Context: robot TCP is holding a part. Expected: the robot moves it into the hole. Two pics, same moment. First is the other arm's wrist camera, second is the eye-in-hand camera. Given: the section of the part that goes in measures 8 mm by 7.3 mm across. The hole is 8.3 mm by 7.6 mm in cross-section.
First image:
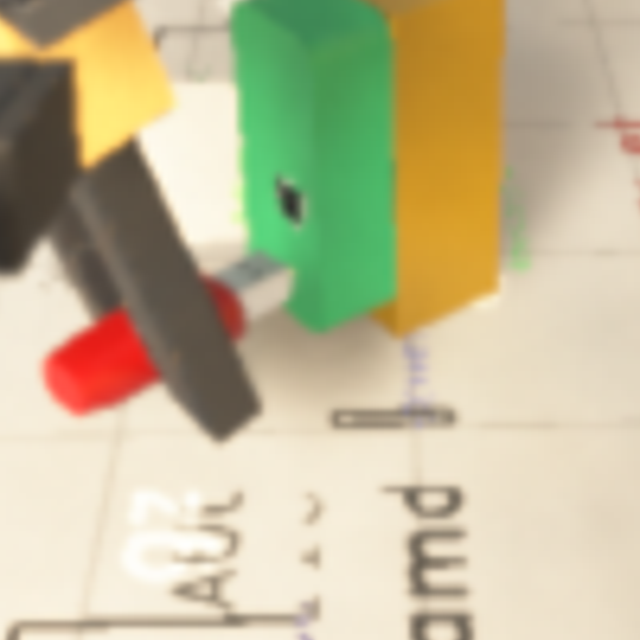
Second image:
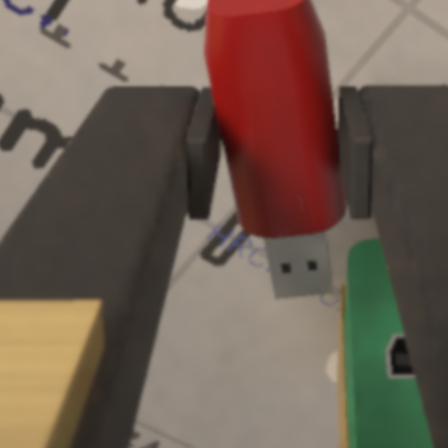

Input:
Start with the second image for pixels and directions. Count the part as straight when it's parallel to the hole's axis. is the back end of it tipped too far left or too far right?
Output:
left
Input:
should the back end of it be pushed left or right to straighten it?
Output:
right
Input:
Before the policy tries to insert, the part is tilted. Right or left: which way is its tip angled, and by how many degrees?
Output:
Right, 7 degrees
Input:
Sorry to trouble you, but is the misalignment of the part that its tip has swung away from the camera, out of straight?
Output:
Yes
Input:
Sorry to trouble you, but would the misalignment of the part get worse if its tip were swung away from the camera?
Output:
Yes
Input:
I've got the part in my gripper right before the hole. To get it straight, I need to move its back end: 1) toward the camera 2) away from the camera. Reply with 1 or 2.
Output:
2
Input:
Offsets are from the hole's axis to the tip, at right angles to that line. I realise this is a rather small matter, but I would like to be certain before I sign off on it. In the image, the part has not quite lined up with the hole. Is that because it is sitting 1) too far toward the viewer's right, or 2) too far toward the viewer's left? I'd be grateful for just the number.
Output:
2
